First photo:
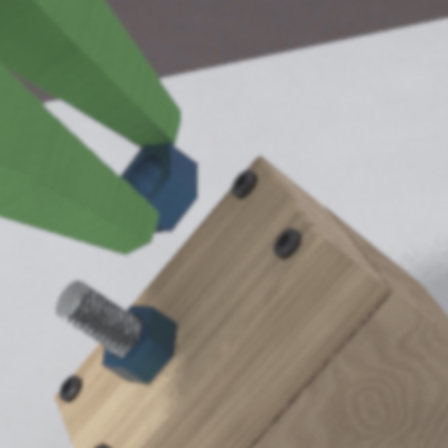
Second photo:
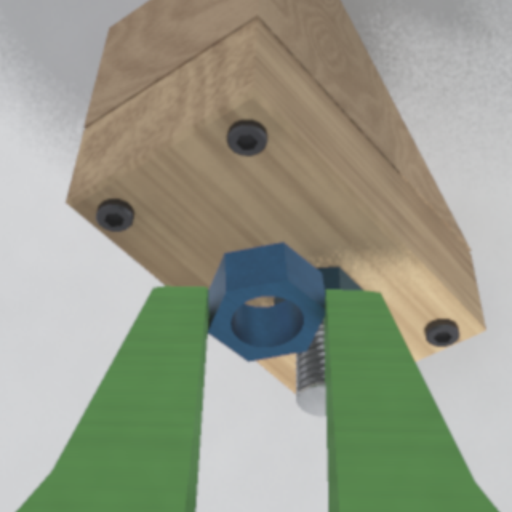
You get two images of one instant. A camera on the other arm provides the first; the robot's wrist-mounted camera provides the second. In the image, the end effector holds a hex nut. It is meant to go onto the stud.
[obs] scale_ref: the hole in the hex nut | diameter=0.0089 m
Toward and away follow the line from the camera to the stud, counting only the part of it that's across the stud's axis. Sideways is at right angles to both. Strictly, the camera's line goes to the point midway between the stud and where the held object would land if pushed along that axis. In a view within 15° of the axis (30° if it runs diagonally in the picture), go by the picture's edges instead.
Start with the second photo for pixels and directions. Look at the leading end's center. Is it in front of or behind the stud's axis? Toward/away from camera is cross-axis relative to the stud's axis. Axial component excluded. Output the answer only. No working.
In front

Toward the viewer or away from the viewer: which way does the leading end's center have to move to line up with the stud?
Away

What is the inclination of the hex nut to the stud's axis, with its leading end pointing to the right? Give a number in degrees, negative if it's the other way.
-5

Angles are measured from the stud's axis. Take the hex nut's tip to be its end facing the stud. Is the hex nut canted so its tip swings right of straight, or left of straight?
Left

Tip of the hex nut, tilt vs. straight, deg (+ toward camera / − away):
-3°

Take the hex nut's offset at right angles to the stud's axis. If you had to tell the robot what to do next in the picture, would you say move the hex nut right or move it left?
I'd say move it right.

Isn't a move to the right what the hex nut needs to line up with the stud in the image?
Yes
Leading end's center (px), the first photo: x=172, y=199
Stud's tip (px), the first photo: x=68, y=298
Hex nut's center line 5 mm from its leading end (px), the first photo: x=150, y=184
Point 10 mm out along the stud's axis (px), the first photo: x=24, y=268
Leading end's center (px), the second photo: x=263, y=281
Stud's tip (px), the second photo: x=323, y=401
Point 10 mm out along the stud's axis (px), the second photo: x=325, y=463
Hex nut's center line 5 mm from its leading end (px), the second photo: x=266, y=311
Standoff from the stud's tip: 1.9 mm
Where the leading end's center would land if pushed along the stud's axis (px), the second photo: x=264, y=270
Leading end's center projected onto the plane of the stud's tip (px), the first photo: x=180, y=205

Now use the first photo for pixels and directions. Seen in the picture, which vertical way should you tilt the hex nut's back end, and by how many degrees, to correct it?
Up, 2°

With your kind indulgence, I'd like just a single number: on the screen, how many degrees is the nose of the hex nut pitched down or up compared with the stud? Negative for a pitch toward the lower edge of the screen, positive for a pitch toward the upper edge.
+2°

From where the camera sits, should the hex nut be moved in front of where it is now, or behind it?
behind

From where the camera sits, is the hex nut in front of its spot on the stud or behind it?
in front
